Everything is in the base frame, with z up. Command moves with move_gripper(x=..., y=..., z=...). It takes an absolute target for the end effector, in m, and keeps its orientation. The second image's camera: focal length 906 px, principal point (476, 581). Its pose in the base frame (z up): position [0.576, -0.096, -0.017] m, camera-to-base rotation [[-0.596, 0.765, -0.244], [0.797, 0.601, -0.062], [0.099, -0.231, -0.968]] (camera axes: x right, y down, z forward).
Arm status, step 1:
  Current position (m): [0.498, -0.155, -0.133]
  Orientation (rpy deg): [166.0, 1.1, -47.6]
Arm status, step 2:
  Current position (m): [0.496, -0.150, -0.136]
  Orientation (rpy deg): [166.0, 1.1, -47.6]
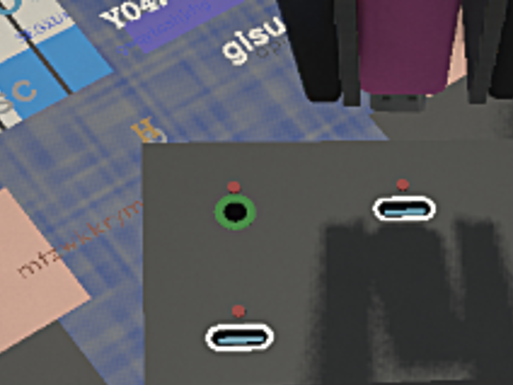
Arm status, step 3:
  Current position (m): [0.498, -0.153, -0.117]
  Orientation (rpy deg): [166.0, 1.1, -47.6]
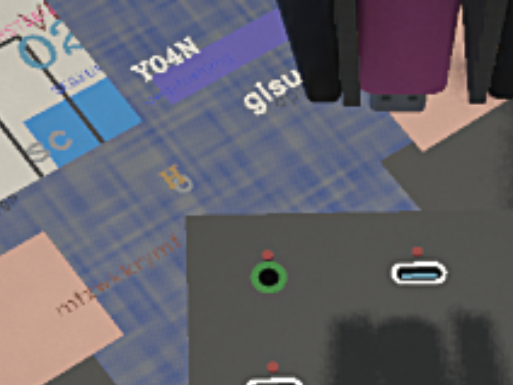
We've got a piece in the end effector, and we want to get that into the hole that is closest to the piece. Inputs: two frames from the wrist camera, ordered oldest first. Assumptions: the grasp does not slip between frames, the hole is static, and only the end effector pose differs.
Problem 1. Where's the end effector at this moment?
[0.498, -0.153, -0.117]

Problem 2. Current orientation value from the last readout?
[166.0, 1.1, -47.6]

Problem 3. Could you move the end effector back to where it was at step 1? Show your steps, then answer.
Now at [0.498, -0.153, -0.117]
Move by [0.000, -0.002, -0.016]
x: 0.498 + 0.000 = 0.498
y: -0.153 - 0.002 = -0.155
z: -0.117 - 0.016 = -0.133
Answer: move_gripper(x=0.498, y=-0.155, z=-0.133)

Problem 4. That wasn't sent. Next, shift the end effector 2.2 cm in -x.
move_gripper(x=0.476, y=-0.153, z=-0.117)
